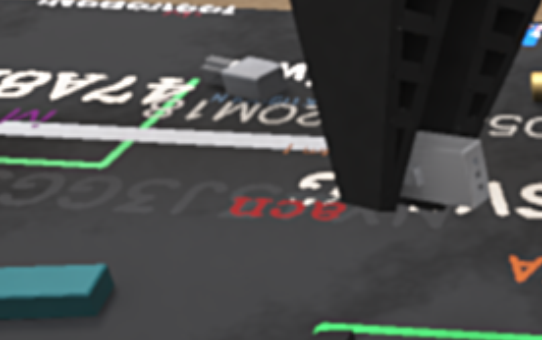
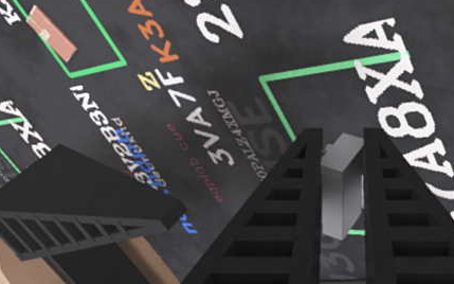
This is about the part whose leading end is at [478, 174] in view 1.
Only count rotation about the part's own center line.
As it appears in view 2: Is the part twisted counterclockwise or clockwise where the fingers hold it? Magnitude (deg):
26 deg clockwise

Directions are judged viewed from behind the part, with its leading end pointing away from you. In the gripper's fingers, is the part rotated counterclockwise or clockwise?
clockwise
